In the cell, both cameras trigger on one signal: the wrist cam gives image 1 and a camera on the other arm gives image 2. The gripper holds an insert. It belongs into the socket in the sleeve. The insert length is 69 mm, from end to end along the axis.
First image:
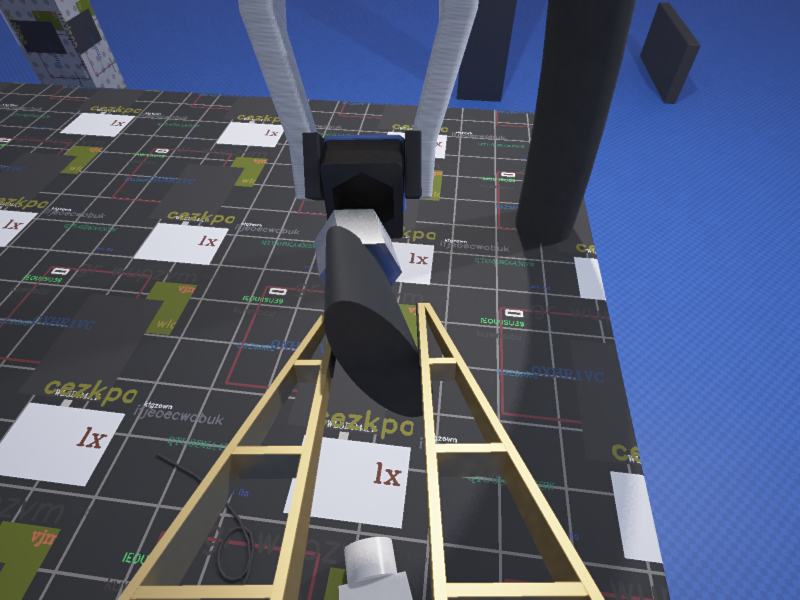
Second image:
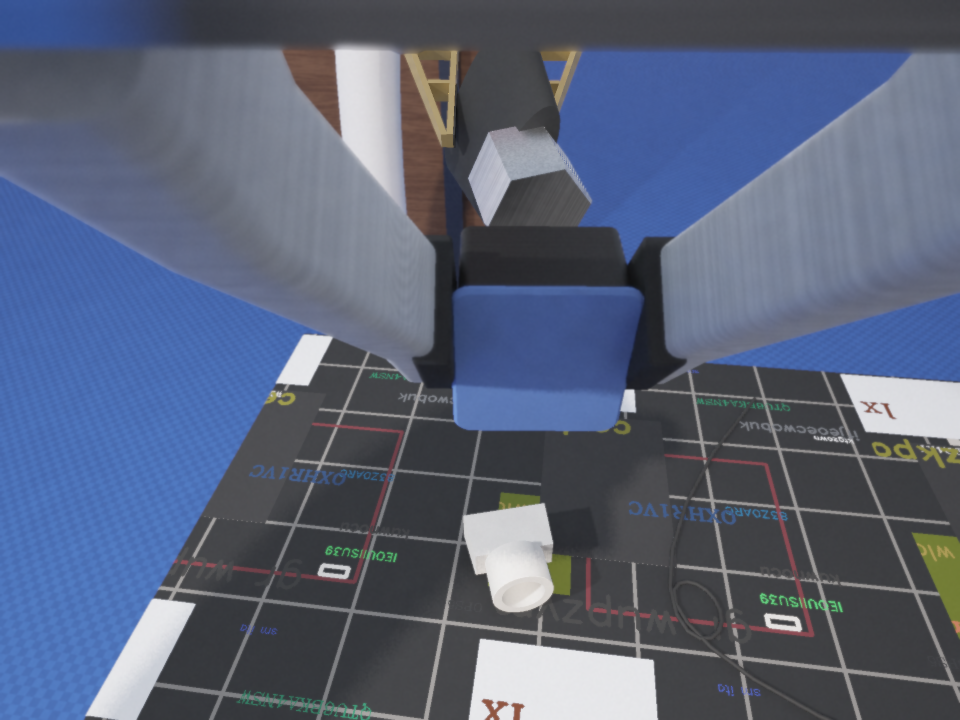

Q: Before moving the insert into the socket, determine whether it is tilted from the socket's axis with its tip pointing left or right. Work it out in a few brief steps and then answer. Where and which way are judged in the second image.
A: Tip at [539, 214]
50 mm back along its center line: [498, 126]
If it were straight, that would be at [530, 129]
The difference has a component of 31.5 px left
At about 3.15 px/mm, that's 31.5 / 3.15 = 10.0 mm
Its tail end leans asin(10.0 / 50) = 12° that way, so its tip points right
So: right

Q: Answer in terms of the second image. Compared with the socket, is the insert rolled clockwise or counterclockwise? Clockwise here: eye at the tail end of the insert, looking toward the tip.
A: counterclockwise

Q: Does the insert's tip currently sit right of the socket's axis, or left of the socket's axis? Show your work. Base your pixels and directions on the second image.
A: Tip at [539, 214], socket at [535, 295]
Gap along the axis ≈ 29.9 mm
Pushed straight in, it lands at [547, 284]
Its miss has a component of 13.4 px right
Scale that way ≈ 4.27 px/mm
Offset = 13.4 / 4.27 = 3.1 mm
So: right

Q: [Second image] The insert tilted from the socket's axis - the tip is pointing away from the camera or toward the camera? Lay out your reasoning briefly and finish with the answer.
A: Tip at [539, 214]
50 mm back along its center line: [498, 126]
If it were straight, that would be at [530, 129]
The difference has a component of 9.4 px toward the camera
At about 3.0 px/mm, that's 9.4 / 3.0 = 3.1 mm
Its tail end leans asin(3.1 / 50) = 4° that way, so its tip points away from the camera
So: away

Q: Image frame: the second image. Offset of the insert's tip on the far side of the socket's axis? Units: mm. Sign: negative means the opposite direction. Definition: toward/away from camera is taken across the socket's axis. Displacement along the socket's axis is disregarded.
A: -2.7

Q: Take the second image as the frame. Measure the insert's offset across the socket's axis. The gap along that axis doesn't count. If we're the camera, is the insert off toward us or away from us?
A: toward us
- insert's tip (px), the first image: [352, 237]
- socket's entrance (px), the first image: [363, 203]
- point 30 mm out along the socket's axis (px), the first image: [359, 243]
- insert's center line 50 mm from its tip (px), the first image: [373, 322]
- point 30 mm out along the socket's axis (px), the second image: [529, 224]
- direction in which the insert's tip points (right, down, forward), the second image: [0.20, 0.71, -0.67]
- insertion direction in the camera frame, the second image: [-0.01, 0.70, -0.71]
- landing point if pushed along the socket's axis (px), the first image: [357, 197]
